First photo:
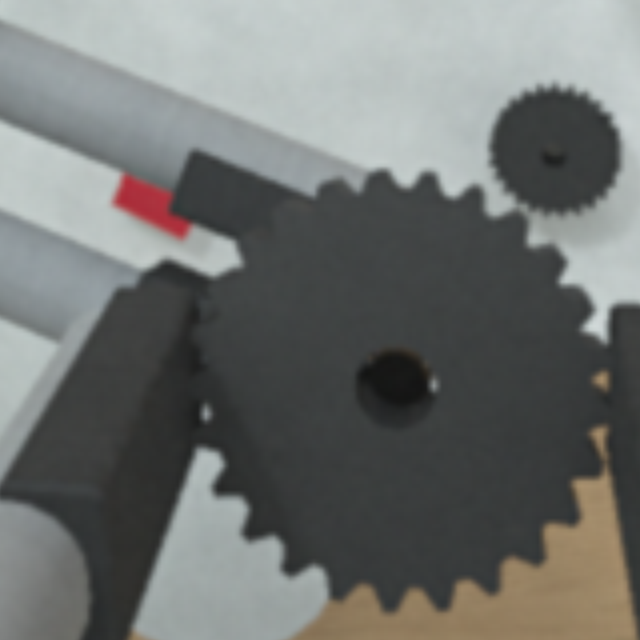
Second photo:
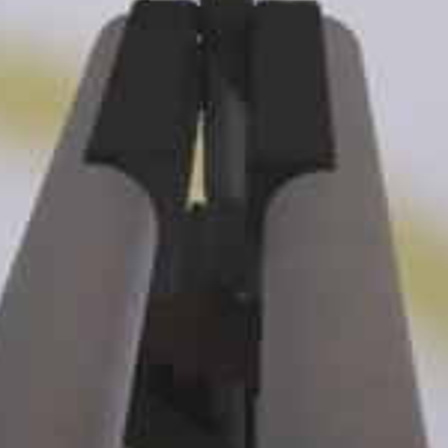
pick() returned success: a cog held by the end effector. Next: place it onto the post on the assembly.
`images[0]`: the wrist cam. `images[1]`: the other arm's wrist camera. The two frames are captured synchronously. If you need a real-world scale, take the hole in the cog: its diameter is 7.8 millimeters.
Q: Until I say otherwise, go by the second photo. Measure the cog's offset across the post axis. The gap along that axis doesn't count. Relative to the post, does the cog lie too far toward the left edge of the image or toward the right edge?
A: It lies too far toward the right edge.
